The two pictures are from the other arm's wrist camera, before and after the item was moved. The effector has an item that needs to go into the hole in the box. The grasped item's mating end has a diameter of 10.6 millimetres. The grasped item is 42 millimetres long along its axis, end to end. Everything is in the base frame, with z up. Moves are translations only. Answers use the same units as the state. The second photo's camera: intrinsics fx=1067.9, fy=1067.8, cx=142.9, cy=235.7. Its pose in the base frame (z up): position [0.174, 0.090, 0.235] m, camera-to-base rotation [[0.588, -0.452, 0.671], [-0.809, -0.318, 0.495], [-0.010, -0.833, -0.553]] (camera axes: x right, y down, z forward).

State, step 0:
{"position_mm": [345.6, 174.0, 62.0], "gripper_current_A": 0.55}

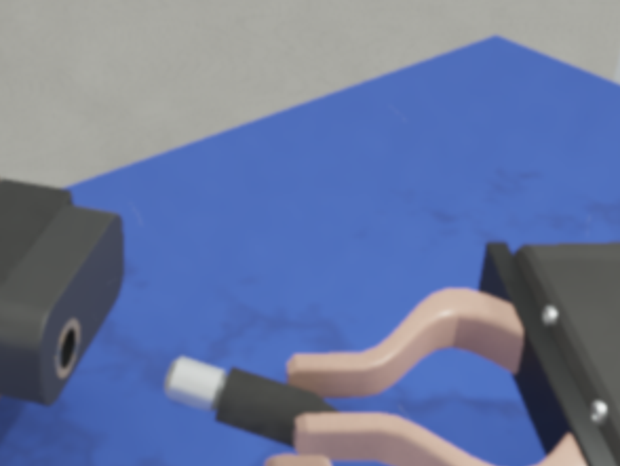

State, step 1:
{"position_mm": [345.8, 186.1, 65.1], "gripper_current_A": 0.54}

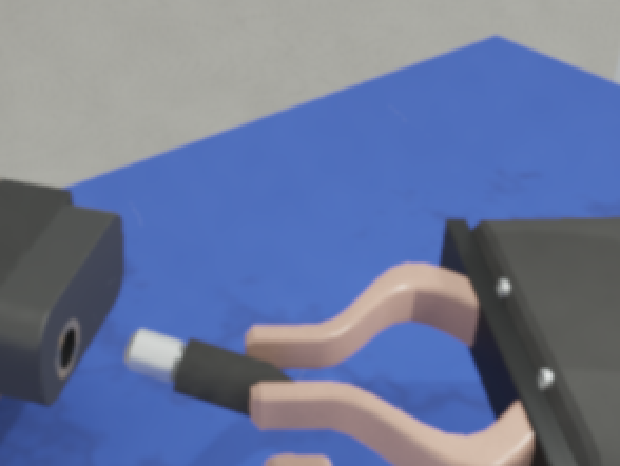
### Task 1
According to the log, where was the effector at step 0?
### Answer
[345.6, 174.0, 62.0]
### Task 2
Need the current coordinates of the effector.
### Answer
[345.8, 186.1, 65.1]
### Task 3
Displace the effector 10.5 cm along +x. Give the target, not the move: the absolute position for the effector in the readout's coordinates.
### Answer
[450.8, 186.1, 65.1]
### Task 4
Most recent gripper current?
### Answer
0.54 A
